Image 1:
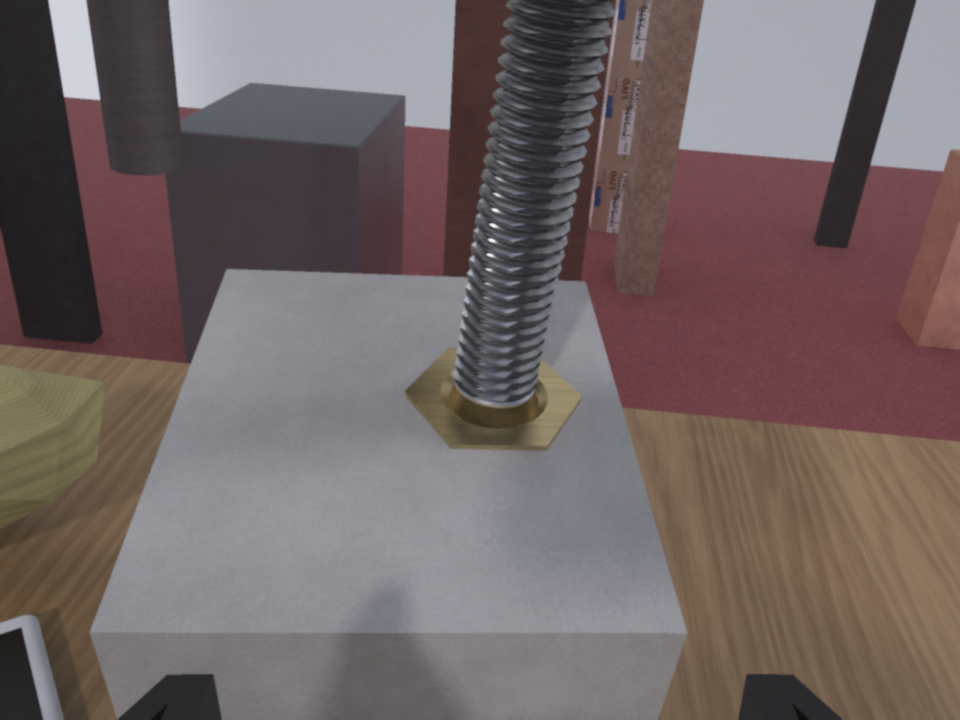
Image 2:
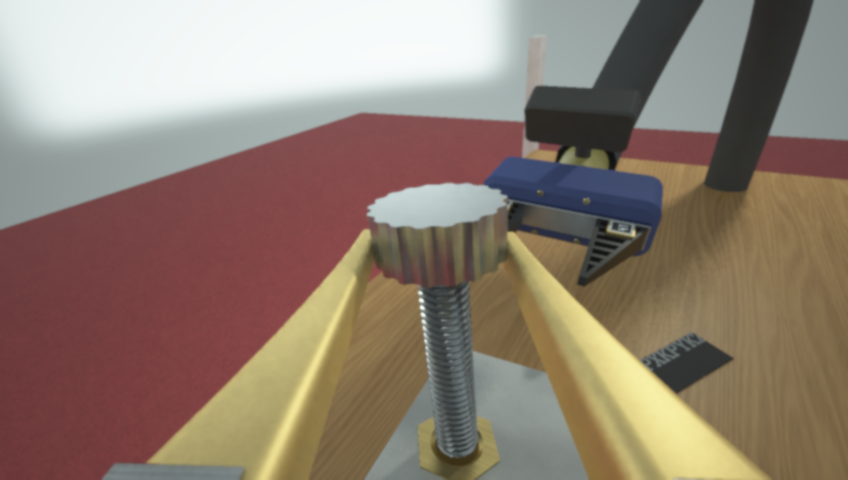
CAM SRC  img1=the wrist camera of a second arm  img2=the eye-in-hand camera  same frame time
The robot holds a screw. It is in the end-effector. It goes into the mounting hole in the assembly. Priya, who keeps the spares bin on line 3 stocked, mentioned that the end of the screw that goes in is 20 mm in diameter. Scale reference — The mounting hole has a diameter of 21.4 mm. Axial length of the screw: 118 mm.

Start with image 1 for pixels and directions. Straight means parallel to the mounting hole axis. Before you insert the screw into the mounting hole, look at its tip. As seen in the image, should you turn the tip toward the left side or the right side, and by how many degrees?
The right side, 3.6 degrees
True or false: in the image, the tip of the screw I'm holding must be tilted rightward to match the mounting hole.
True
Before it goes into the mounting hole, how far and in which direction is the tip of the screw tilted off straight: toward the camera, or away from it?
2.3° toward the camera
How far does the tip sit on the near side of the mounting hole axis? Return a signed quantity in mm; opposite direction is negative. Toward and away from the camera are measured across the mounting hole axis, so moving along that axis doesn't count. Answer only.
0
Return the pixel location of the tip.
(493, 384)
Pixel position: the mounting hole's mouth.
(494, 393)
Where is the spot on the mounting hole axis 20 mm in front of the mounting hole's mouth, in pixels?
(501, 322)
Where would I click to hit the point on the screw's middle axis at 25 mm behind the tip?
(510, 292)
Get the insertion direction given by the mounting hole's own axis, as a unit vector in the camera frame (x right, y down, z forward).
[-0.07, 0.81, 0.59]
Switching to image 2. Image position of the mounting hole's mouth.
(456, 441)
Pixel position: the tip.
(457, 439)
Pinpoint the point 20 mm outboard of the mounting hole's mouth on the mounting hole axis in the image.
(457, 411)
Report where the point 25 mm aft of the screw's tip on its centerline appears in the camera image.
(453, 400)
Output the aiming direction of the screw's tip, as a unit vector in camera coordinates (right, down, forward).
[0.10, 0.91, 0.40]
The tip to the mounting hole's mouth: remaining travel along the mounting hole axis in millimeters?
2 mm
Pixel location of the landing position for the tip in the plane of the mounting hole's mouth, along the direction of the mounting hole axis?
(457, 442)
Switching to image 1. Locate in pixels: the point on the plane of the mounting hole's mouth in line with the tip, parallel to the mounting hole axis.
(493, 392)
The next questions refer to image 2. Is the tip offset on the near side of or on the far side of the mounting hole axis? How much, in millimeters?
1 mm to the near side
